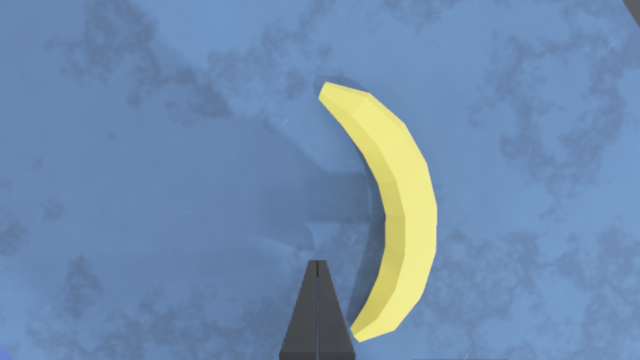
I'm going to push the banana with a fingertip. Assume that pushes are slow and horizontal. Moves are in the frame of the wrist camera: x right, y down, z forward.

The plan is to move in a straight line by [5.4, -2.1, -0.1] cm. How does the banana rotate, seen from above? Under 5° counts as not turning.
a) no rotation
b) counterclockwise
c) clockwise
b

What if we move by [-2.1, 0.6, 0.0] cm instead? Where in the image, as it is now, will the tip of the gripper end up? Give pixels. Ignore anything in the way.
[280, 277]

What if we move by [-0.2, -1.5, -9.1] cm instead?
[305, 323]

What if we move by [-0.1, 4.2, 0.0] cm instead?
[315, 339]

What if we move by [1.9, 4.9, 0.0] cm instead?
[350, 352]

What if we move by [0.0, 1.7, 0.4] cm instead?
[317, 292]

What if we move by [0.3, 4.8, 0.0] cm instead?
[322, 351]
